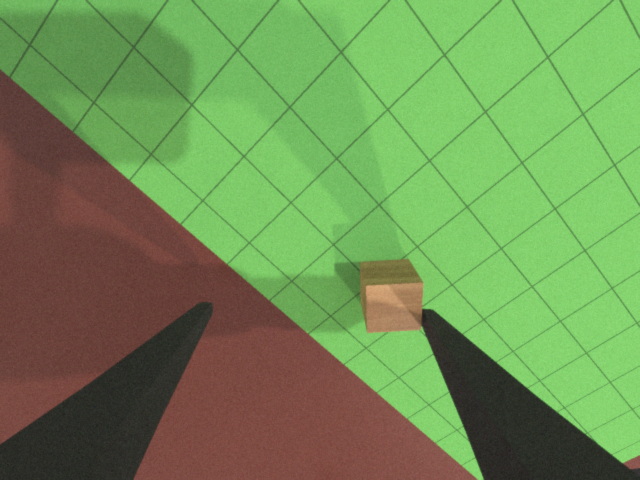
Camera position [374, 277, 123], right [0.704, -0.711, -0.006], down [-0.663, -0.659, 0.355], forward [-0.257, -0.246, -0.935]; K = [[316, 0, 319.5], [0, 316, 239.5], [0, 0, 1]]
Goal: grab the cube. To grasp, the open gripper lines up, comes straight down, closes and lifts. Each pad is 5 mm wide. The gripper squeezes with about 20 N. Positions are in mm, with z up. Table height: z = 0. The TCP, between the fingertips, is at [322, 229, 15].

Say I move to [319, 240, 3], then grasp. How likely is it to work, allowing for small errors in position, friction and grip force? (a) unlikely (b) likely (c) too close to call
a
